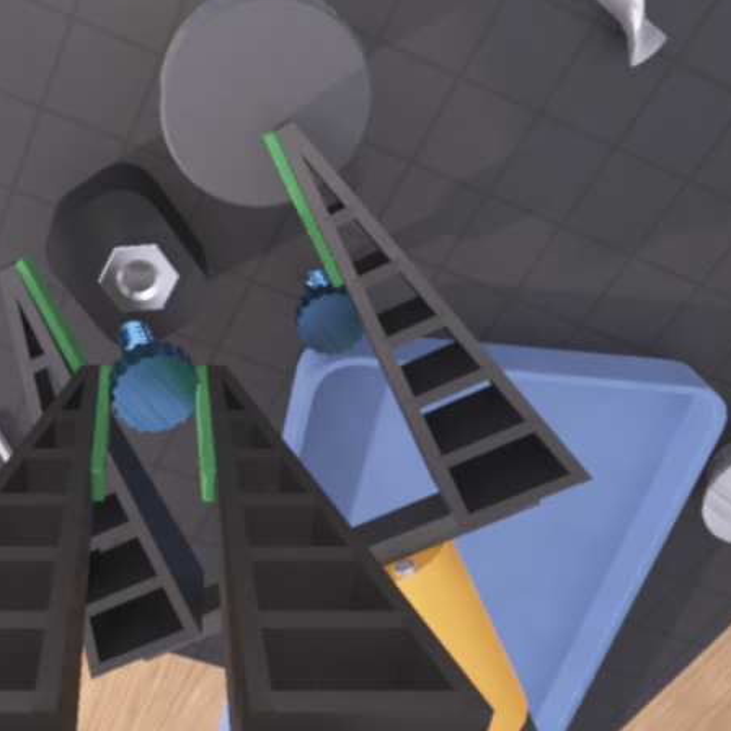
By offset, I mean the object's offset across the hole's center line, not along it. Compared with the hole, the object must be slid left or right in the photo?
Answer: Right
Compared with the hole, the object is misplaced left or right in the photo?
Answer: Left
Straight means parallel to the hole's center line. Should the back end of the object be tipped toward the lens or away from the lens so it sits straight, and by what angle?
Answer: Away from the lens, 2°
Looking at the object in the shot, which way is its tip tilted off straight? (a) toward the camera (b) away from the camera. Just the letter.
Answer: b
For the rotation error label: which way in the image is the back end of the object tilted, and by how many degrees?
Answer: Right, 12°
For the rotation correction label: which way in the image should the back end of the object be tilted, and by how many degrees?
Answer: Left, 12°
